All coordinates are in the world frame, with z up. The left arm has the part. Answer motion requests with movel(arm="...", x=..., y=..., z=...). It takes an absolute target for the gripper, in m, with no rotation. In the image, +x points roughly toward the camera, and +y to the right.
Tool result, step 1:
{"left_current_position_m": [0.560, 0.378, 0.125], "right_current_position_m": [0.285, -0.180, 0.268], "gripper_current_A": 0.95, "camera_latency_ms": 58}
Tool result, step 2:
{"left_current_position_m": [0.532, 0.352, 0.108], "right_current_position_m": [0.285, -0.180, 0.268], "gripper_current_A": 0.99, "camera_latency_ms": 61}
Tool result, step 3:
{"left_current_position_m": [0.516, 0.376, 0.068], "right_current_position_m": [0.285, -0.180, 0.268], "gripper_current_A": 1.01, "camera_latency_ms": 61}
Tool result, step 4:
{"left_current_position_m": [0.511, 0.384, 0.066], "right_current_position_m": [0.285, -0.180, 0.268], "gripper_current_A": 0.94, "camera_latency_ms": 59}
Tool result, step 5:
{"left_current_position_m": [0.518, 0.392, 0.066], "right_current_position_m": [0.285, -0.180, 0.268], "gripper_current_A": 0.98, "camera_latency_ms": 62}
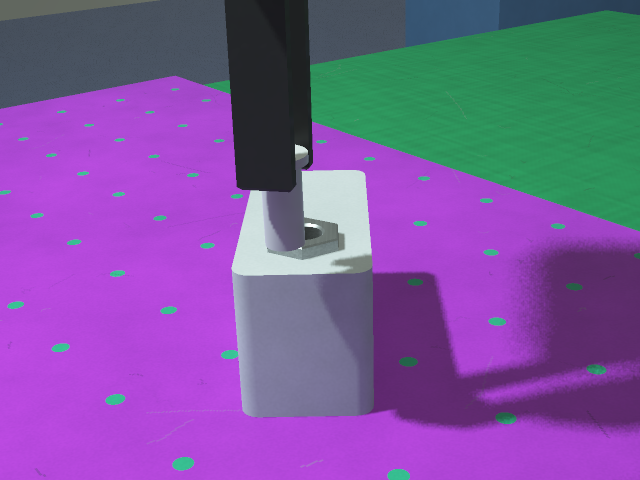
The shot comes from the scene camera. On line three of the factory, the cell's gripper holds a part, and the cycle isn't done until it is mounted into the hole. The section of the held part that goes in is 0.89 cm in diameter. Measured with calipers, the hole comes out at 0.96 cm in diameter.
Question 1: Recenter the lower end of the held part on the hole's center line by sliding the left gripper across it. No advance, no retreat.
movel(arm="left", x=0.493, y=0.393, z=0.066)
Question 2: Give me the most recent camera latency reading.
62 ms
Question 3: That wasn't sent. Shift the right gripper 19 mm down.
movel(arm="right", x=0.285, y=-0.180, z=0.249)
